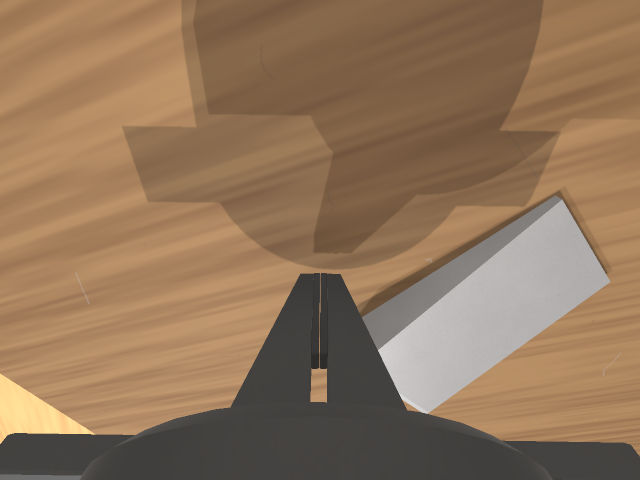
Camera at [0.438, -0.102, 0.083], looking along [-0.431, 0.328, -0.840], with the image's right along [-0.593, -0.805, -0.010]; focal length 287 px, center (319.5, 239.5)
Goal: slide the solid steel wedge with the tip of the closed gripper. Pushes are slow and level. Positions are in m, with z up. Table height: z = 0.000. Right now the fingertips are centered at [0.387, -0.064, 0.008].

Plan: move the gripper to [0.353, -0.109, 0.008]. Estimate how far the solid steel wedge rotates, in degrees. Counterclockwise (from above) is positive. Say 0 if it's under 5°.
-22

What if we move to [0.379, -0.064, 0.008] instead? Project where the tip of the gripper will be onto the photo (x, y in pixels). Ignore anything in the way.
[333, 294]
